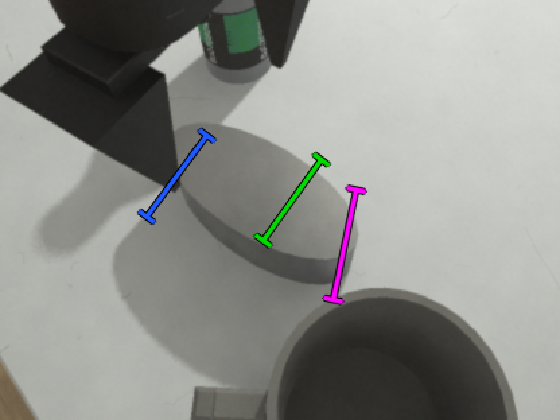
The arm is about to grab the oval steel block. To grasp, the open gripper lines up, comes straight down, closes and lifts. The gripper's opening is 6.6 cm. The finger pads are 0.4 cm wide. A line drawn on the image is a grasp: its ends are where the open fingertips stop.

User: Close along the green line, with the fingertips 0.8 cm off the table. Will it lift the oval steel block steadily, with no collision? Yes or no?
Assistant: No
